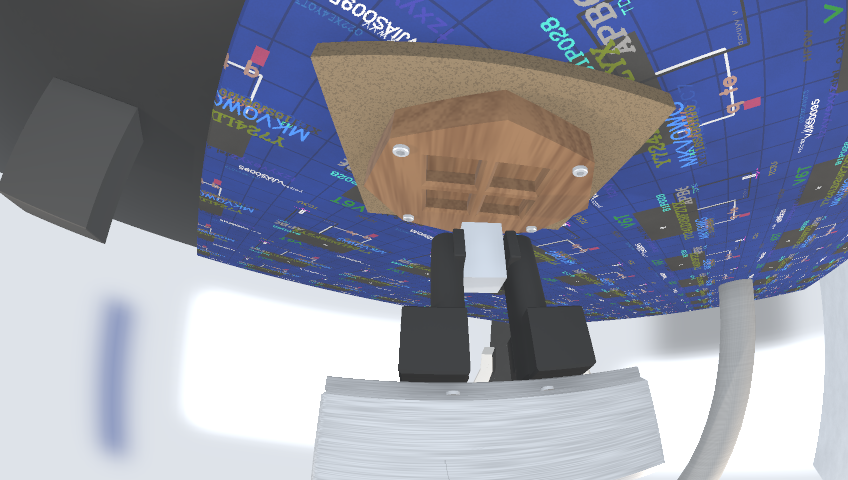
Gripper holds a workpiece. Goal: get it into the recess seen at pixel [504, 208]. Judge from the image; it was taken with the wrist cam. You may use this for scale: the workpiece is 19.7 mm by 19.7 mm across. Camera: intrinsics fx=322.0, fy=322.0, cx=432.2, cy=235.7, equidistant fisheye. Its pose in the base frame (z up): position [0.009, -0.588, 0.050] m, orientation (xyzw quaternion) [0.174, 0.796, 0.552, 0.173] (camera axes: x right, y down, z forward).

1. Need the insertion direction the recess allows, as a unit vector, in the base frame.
[0.00, 0.00, -1.00]
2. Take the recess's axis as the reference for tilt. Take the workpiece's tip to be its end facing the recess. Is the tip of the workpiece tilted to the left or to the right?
The tip is tilted to the left.
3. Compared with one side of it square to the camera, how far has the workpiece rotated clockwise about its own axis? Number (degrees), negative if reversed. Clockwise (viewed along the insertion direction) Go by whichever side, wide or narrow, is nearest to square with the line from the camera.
11
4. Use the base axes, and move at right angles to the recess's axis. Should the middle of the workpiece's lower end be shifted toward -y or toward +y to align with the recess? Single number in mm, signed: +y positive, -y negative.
10.4
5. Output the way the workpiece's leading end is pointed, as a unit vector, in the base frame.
[0.15, 0.14, -0.98]
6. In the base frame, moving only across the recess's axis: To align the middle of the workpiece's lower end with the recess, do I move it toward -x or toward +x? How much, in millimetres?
10.6 mm -x
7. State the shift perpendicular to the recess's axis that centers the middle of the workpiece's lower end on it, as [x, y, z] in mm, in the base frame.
[-10.6, 10.4, 0.0]
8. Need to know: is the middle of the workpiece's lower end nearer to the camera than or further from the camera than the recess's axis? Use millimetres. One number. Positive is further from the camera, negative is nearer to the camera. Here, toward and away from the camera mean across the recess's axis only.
-6.5
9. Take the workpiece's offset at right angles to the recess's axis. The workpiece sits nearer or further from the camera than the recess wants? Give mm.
Nearer, 6.5 mm.
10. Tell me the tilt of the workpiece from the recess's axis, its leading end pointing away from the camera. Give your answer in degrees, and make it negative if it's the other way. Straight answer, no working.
10
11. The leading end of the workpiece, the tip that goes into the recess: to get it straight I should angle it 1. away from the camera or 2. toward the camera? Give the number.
2
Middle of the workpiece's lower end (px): (478,232)
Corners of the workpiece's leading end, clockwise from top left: (462,221), (501,223), (493,242), (457,241)
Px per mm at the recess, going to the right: 1.8
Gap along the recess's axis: 17.0 mm
